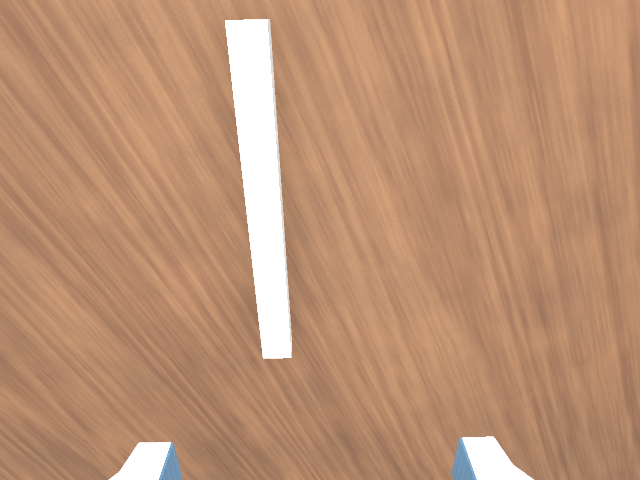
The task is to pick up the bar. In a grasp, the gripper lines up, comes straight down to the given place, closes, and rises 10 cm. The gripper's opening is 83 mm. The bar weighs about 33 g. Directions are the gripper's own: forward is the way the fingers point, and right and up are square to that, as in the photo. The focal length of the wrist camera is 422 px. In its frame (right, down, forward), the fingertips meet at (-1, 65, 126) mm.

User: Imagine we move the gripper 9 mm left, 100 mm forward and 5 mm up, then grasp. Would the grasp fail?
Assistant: Yes.

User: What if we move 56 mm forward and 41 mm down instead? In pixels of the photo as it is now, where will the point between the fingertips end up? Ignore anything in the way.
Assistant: (316, 403)

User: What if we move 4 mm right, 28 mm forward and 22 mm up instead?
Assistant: (328, 338)

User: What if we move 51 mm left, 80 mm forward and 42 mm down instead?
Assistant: (217, 368)

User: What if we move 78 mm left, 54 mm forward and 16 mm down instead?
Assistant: (135, 368)
